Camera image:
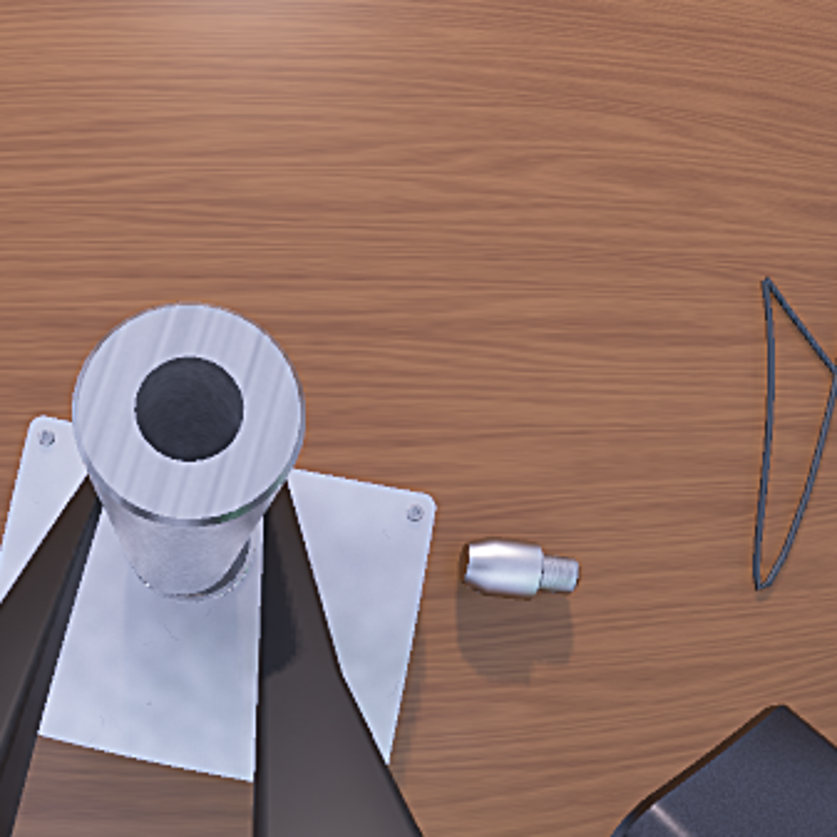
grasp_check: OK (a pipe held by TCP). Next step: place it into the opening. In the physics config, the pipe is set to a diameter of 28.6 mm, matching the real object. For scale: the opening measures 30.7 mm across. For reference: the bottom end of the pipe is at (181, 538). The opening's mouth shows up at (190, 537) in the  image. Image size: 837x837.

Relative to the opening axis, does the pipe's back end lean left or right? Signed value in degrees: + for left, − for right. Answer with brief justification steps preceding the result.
Leading end at (181, 538)
50 mm back along its center line: (183, 504)
If it were straight, that would be at (165, 527)
The difference has a component of 17.2 px right
At about 5.12 px/mm, that's 17.2 / 5.12 = 3.4 mm
Its back end leans asin(3.4 / 50) = 4° that way, so its leading end points left
=> -4
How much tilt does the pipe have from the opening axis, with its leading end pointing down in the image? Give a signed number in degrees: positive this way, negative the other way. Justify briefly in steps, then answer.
Leading end at (181, 538)
50 mm back along its center line: (183, 504)
If it were straight, that would be at (165, 527)
The difference has a component of 23.3 px up in the image
At about 5.11 px/mm, that's 23.3 / 5.11 = 4.6 mm
Its back end leans asin(4.6 / 50) = 5° that way, so its leading end points down in the image
=> +5
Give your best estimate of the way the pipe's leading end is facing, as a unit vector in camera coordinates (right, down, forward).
[-0.13, 0.32, 0.94]
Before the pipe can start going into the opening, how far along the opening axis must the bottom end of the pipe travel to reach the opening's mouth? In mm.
Unclear from nearly end-on: probably 0 to 7 mm. A side view would settle it.
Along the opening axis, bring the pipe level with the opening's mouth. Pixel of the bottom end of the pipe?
(182, 539)
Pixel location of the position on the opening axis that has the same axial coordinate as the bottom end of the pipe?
(189, 536)
